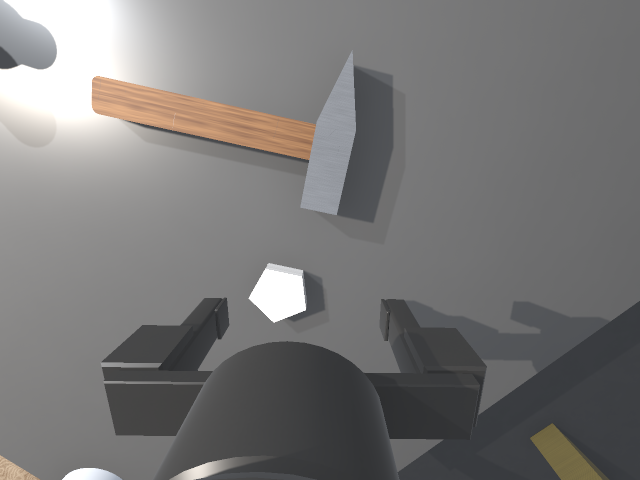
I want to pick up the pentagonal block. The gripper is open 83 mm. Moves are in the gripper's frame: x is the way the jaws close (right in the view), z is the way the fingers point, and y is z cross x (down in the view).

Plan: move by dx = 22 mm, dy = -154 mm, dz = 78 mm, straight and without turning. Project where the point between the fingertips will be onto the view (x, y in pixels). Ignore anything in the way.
(342, 46)

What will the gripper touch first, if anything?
Nothing
